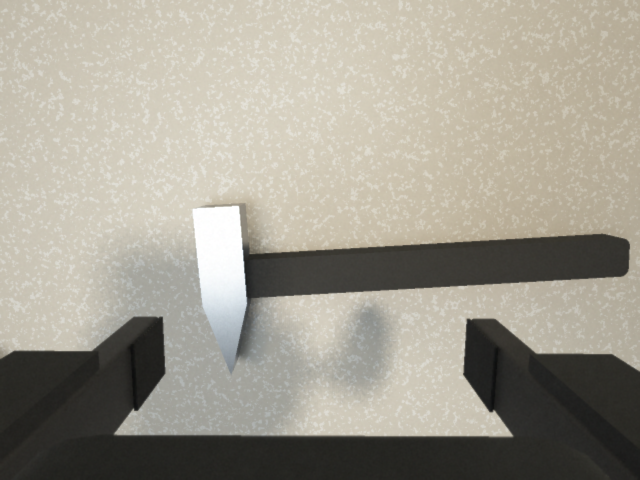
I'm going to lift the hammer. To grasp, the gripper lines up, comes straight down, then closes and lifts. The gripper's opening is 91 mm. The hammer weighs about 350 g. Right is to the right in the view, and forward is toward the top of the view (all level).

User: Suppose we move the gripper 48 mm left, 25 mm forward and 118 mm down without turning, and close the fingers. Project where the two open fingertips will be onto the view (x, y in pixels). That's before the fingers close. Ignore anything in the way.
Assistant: (145, 219) and (311, 220)

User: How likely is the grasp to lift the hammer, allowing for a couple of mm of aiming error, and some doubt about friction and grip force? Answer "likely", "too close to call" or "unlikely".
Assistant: likely

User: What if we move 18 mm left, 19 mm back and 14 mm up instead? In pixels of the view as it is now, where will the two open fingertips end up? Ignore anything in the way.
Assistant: (85, 430) and (412, 431)

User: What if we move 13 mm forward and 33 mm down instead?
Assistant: (191, 276) and (438, 278)

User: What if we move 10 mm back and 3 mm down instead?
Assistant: (168, 371) and (460, 372)

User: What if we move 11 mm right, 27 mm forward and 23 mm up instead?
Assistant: (174, 274) and (546, 276)

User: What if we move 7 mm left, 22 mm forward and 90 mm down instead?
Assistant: (208, 231) and (394, 233)

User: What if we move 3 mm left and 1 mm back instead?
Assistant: (154, 348) and (454, 350)
